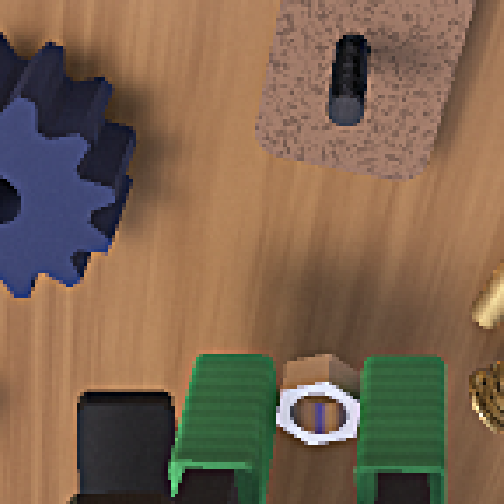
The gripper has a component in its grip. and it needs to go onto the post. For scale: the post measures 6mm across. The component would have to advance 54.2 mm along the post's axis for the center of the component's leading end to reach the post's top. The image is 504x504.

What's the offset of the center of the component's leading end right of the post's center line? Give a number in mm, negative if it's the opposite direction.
0.7
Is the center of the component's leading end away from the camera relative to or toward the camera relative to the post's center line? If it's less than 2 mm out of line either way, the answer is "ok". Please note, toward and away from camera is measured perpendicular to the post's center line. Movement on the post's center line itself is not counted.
Away
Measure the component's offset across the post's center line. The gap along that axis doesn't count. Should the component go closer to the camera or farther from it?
Closer
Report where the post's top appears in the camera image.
(345, 111)
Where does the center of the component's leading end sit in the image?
(322, 383)
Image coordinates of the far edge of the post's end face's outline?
(343, 127)
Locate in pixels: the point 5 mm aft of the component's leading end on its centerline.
(319, 413)
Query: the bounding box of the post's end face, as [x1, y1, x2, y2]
[326, 95, 364, 127]
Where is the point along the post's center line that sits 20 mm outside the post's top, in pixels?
(337, 186)
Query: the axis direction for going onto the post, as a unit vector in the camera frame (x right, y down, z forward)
[0.00, -0.57, 0.82]
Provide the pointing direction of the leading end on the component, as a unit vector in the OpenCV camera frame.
[0.00, -0.57, 0.82]
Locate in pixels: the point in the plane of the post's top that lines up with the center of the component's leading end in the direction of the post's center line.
(347, 137)
